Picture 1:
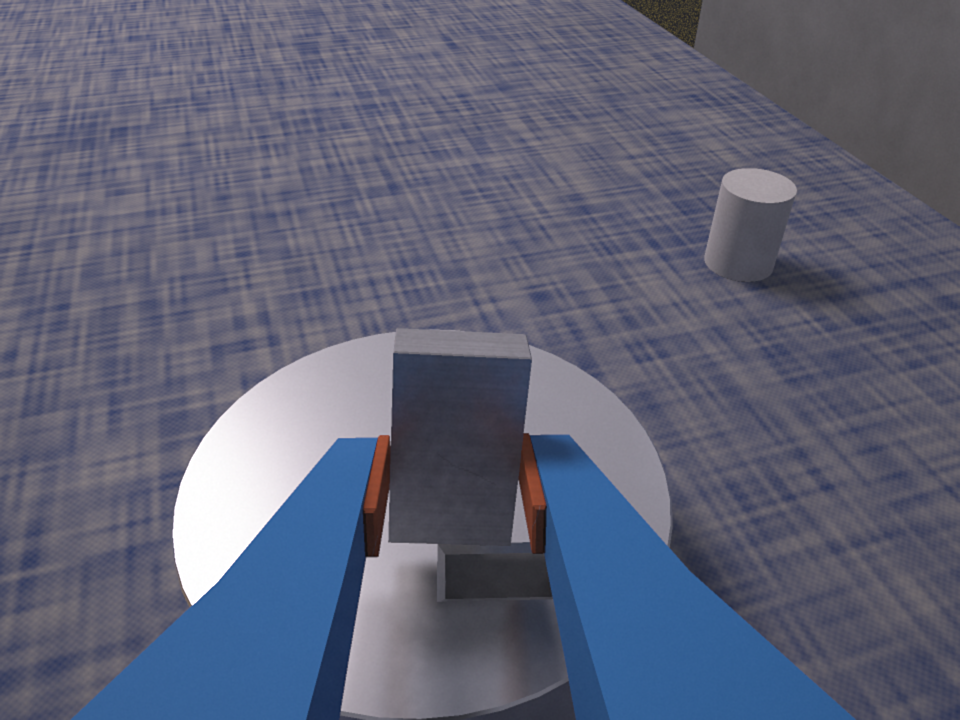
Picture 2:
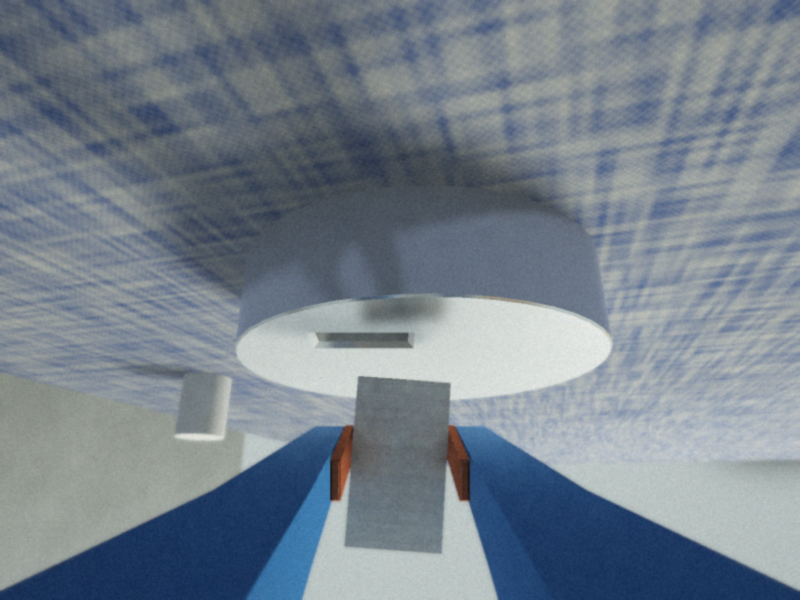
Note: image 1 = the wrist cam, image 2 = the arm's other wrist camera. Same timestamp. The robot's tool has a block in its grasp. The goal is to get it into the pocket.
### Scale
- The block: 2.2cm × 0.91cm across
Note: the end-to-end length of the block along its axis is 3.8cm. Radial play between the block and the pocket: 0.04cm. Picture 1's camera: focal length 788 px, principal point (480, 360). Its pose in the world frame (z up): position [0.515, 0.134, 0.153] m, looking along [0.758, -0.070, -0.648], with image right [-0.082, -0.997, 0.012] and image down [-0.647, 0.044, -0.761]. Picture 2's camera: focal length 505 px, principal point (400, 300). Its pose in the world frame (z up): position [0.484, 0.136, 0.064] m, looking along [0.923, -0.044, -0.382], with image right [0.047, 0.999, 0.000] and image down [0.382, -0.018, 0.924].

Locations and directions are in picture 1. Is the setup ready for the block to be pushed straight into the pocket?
No. Tilt the block's back end 3 degrees to the left and 14 degrees nearer to the camera, pivoting on its tip. Shift the block 11 mm to the right and 3 mm nearer to the camera. Then slide it straight in.
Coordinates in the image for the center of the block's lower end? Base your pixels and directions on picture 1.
(449, 528)
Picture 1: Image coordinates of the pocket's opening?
(505, 570)
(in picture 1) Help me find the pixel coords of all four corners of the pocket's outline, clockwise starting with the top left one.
(444, 550), (561, 547), (567, 591), (444, 594)
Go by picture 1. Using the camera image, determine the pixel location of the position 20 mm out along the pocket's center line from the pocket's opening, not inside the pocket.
(508, 502)
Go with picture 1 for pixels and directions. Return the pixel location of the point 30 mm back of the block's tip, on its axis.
(459, 386)
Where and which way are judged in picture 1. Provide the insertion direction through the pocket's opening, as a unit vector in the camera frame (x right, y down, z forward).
[-0.01, 0.76, 0.65]
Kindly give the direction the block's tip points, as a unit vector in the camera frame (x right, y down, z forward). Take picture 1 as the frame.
[-0.07, 0.89, 0.45]
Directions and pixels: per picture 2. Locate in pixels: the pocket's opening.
(362, 340)
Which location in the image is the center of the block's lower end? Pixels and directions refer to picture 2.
(404, 379)
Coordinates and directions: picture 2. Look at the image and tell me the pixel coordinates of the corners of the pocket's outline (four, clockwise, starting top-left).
(312, 334), (408, 334), (408, 346), (318, 346)
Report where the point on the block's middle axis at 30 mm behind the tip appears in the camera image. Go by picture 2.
(395, 507)
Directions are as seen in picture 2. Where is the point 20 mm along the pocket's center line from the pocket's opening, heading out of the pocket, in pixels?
(359, 423)
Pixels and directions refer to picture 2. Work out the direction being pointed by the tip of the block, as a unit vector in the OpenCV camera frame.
[0.07, -0.99, 0.15]
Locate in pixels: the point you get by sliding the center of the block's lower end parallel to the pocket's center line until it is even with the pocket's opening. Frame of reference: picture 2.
(404, 344)
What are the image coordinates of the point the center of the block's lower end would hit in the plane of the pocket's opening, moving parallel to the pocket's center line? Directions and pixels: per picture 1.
(450, 557)
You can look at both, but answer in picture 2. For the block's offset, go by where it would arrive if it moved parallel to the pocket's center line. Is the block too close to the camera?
No.
